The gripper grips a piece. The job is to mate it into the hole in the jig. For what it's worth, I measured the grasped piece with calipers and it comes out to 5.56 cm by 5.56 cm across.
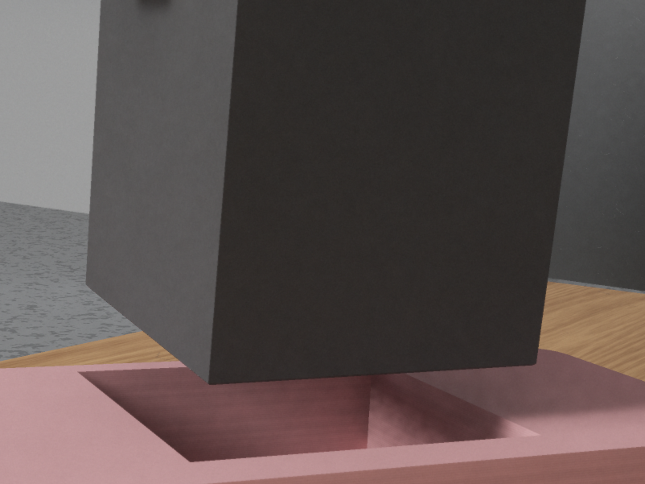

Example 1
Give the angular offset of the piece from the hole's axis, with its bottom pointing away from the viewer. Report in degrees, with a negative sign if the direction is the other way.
5
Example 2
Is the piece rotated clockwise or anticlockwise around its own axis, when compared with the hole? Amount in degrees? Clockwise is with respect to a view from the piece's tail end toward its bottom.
2° anticlockwise
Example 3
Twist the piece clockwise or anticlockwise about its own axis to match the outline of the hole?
clockwise
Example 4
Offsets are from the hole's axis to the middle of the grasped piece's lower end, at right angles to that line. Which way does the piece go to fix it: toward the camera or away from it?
Toward the camera, 5.6 mm.
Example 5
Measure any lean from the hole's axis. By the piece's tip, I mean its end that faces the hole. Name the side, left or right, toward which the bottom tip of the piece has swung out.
left
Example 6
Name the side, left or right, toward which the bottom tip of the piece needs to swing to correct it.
right
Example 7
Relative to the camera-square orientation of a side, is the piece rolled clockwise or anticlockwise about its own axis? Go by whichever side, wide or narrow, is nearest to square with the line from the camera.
anticlockwise
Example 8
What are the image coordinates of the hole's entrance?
[296, 401]
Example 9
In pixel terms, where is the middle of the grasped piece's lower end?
[300, 324]
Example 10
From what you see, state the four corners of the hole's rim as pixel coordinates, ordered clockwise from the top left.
[77, 371], [372, 358], [541, 435], [190, 462]
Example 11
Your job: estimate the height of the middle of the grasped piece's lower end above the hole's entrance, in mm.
11.7
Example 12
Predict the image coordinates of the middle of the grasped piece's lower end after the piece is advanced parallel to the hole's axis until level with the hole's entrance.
[297, 393]
